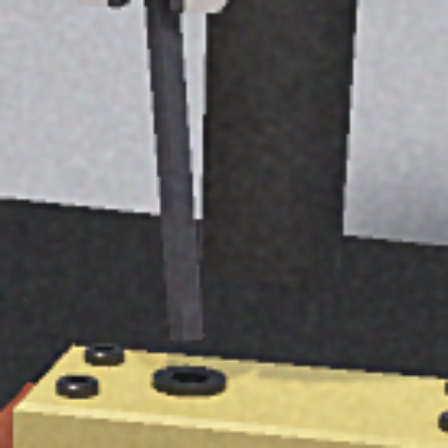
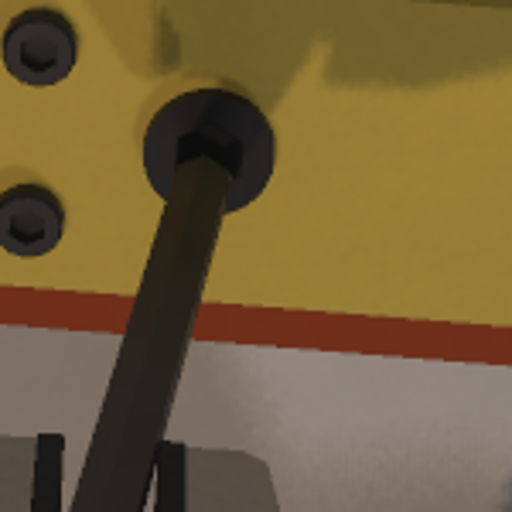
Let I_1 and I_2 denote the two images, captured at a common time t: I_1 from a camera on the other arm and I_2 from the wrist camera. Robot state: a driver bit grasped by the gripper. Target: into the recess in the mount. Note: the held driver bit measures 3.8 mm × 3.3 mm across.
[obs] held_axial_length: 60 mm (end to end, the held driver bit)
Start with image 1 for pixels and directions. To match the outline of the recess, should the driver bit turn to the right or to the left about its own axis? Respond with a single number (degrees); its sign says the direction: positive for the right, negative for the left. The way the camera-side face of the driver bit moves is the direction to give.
-1
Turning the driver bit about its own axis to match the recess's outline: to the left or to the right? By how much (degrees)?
Left, 1°
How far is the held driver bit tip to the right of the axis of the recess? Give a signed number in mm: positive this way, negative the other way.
-0.3
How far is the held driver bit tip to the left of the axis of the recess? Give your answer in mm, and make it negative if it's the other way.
0.3
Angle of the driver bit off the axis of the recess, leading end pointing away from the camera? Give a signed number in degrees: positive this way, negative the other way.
-6
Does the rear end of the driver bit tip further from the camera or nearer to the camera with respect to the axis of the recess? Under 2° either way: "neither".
Further
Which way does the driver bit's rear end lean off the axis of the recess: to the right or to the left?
Left
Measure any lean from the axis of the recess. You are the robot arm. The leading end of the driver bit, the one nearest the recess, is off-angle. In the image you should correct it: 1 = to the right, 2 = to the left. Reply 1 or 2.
2
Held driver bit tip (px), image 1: (187, 340)
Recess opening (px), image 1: (189, 376)
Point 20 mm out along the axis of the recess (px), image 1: (194, 191)
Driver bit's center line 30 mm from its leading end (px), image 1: (165, 49)
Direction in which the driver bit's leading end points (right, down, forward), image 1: [0.05, 0.94, 0.32]
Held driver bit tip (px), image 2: (202, 182)
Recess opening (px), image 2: (208, 157)
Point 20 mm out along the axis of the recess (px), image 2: (207, 322)
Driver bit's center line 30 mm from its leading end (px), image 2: (138, 404)
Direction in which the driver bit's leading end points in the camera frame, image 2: [0.15, -0.57, 0.81]
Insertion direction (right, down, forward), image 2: [0.04, -0.64, 0.77]
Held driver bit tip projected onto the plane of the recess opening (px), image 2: (202, 152)
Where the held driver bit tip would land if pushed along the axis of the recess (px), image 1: (186, 375)
